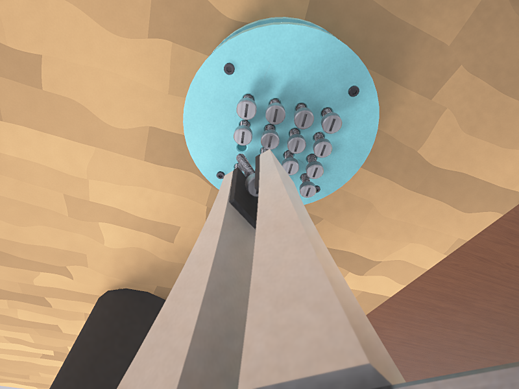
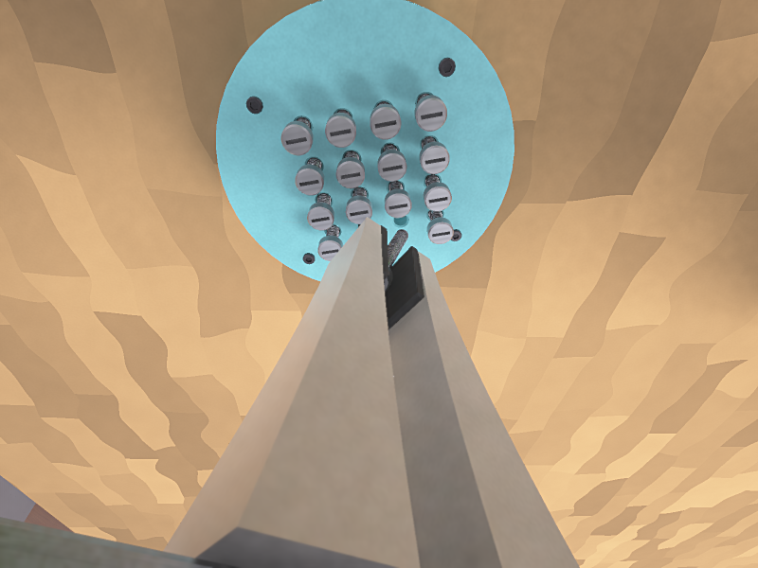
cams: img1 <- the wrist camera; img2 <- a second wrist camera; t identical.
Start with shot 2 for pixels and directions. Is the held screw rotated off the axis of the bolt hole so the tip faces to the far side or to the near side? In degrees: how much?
14° to the far side

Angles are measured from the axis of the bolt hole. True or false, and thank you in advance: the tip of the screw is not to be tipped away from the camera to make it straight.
True

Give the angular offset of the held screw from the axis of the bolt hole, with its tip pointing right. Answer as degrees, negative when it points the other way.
15
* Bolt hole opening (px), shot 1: x=241, y=147
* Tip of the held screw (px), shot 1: x=240, y=157
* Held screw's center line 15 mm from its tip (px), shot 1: x=247, y=169
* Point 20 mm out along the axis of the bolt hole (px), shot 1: x=238, y=171
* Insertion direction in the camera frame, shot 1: [0.03, -0.63, 0.78]
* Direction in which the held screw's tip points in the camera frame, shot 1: [-0.25, -0.43, 0.87]
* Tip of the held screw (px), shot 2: x=402, y=235
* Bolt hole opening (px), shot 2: x=400, y=220
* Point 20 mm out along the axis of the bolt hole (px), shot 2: x=405, y=255
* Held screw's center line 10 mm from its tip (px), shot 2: x=394, y=247
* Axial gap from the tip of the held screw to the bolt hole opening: 9.2 mm
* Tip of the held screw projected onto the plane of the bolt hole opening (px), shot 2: x=400, y=220
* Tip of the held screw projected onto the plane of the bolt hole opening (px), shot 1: x=242, y=147
